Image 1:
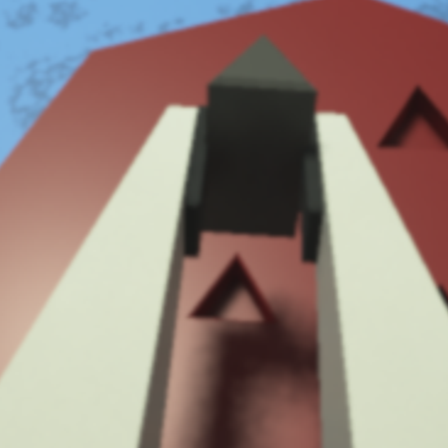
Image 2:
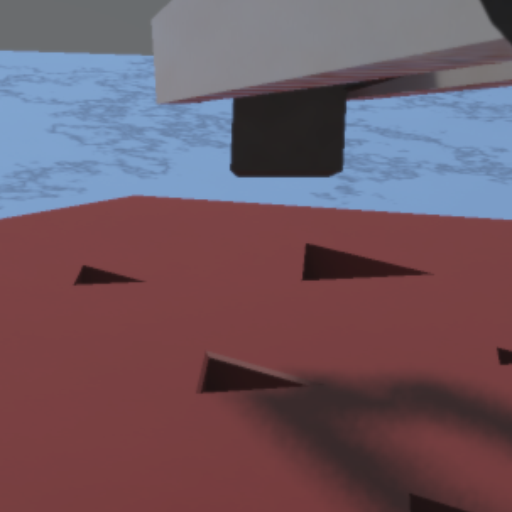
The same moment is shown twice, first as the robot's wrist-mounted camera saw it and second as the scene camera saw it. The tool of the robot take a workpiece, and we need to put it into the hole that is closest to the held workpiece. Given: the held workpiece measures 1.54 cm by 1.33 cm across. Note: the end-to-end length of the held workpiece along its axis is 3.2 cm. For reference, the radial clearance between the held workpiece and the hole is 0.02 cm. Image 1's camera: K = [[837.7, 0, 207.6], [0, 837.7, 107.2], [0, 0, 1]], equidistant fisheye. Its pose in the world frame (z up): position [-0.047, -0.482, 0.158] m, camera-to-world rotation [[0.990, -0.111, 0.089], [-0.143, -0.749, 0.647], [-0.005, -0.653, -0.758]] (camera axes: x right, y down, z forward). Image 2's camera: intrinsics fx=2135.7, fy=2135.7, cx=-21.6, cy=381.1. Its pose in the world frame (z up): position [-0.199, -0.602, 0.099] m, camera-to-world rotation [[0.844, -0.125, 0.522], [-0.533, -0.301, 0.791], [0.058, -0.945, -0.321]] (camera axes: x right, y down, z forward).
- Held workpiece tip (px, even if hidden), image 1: (248, 219)
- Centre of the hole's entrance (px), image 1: (234, 296)
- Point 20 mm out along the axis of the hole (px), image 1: (237, 242)
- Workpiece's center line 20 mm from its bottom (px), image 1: (257, 128)
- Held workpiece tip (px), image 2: (269, 175)
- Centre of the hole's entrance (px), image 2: (241, 375)
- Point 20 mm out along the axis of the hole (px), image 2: (257, 221)
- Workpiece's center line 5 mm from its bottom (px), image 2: (270, 134)
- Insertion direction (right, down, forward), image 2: [-0.06, 0.95, 0.32]
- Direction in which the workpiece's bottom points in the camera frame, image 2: [-0.02, 0.99, 0.15]
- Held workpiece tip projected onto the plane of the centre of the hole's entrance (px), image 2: (248, 371)
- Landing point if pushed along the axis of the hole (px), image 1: (243, 290)

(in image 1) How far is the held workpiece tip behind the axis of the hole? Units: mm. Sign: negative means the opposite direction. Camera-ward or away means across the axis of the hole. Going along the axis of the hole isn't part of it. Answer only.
+1

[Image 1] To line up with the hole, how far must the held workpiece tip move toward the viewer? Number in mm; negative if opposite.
+1

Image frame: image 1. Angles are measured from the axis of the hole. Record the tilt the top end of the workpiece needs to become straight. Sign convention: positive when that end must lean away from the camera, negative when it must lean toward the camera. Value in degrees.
-10°

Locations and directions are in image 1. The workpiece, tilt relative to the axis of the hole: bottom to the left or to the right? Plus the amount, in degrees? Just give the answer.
2° left

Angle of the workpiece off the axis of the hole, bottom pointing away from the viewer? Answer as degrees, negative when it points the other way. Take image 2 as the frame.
-10

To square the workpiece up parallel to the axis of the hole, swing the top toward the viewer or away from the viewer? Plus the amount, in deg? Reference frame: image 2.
10° toward
